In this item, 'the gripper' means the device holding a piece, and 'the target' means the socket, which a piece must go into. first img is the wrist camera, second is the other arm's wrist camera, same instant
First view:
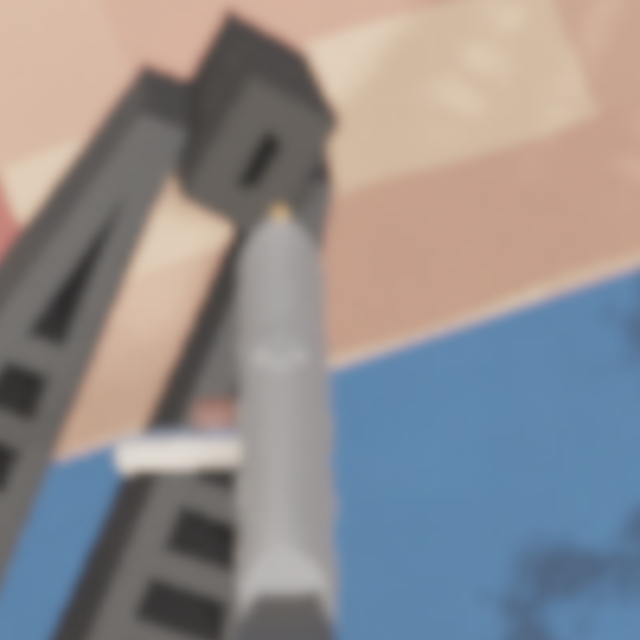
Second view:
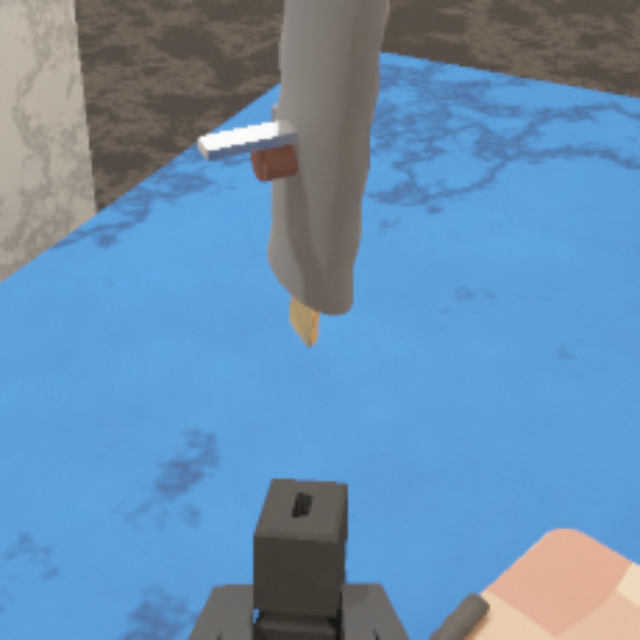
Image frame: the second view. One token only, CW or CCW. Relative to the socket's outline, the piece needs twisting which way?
CW
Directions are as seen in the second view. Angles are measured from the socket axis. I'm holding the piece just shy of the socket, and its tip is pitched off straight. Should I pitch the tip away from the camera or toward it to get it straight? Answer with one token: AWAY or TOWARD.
TOWARD
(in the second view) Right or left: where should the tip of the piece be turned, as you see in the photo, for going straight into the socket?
right
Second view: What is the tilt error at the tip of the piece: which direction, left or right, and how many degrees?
Left, 4°
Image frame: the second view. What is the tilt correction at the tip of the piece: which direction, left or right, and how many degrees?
Right, 4°
